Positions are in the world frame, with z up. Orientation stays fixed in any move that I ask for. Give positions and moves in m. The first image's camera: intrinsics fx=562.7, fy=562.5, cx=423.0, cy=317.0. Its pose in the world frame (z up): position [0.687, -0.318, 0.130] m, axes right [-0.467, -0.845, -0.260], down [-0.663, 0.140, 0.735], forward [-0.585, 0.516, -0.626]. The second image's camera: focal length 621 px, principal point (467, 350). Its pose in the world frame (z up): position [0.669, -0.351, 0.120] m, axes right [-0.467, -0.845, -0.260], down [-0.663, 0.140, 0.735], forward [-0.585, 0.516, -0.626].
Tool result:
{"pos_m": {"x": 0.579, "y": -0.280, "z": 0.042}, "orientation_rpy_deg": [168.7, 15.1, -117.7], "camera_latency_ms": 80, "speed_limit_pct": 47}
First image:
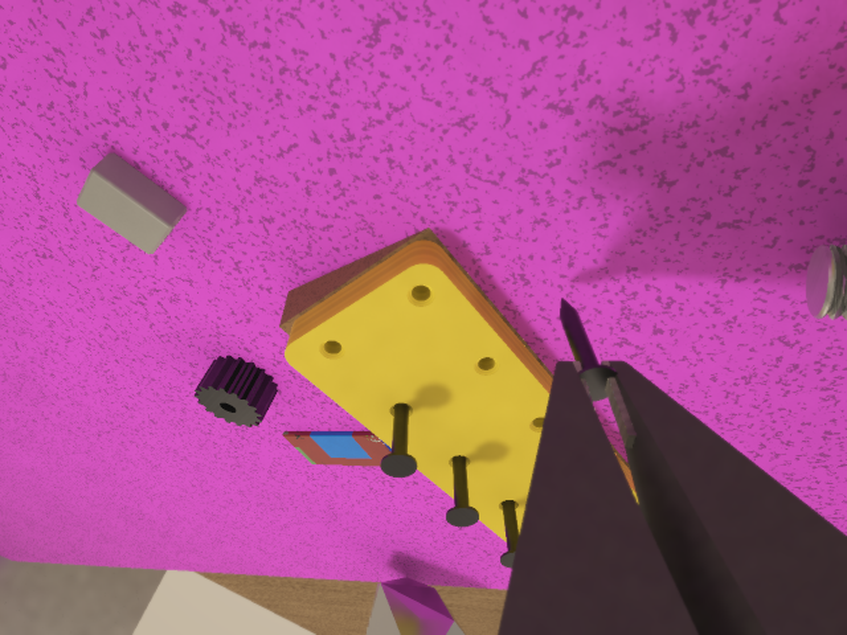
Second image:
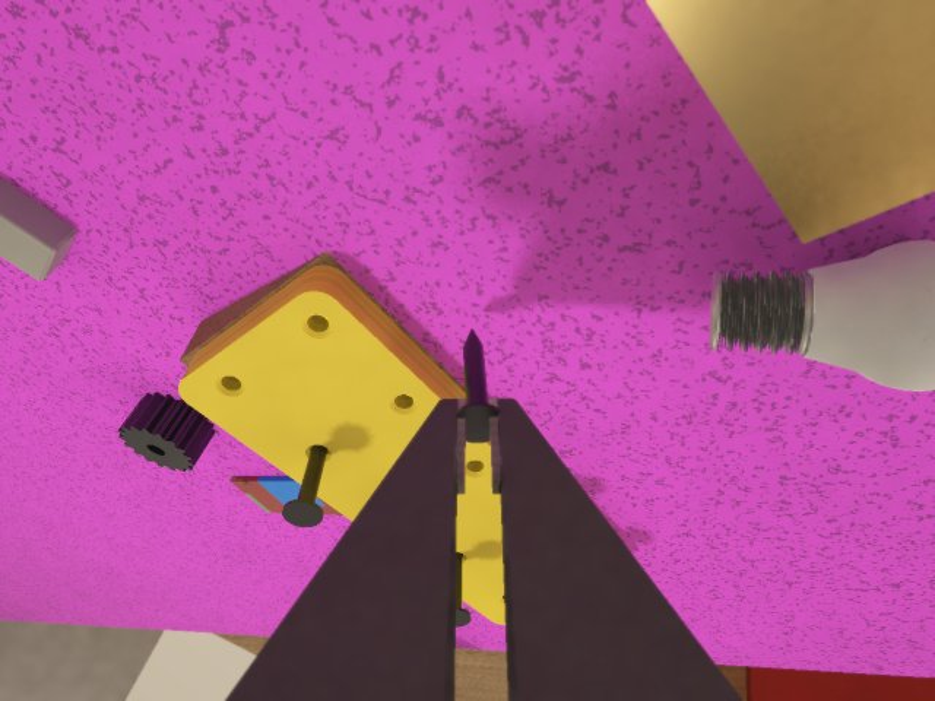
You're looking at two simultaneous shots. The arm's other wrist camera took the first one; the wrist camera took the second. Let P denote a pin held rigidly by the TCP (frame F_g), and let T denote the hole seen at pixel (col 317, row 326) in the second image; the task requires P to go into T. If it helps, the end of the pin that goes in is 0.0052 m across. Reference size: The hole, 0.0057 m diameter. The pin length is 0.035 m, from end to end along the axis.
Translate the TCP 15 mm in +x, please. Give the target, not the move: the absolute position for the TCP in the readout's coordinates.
{"x": 0.594, "y": -0.280, "z": 0.042}

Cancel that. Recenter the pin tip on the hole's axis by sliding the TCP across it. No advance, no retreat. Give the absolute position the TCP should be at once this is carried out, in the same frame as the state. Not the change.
{"x": 0.598, "y": -0.246, "z": 0.052}
